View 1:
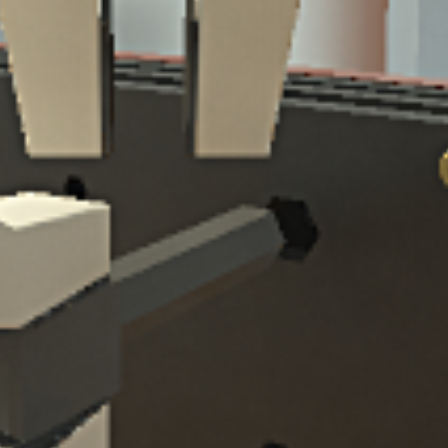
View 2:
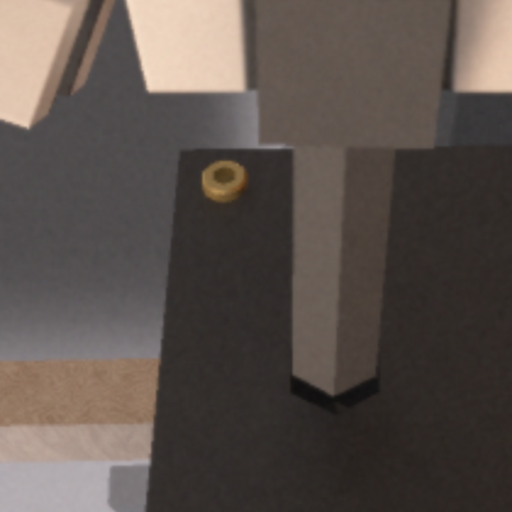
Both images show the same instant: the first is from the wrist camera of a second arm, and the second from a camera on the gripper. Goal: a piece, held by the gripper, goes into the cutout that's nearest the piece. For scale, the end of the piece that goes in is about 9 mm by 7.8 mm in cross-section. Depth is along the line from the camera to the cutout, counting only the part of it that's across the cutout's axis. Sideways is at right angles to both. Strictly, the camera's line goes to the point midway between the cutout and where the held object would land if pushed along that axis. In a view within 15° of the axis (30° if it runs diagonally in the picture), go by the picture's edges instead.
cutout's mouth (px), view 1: [287, 229]
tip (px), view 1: [257, 235]
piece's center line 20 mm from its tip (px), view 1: [169, 277]
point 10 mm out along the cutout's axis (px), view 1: [251, 246]
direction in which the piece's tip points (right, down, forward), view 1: [0.62, -0.18, 0.77]
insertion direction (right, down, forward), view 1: [0.59, -0.15, 0.79]
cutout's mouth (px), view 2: [335, 370]
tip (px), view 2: [334, 354]
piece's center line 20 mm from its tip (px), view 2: [340, 225]
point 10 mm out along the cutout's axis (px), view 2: [334, 310]
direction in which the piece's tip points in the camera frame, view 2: [-0.03, 0.70, 0.71]
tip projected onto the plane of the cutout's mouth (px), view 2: [334, 385]
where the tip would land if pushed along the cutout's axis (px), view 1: [276, 227]

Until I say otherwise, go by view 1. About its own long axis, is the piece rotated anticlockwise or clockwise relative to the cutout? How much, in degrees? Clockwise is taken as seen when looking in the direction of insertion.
clockwise, 1°

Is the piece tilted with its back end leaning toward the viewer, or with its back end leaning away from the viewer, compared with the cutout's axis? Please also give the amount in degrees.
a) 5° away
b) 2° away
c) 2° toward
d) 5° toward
b

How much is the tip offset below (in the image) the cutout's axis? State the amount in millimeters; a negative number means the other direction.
-1.0

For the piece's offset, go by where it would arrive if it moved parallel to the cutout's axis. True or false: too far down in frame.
False

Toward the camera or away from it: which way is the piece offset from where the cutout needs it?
Away
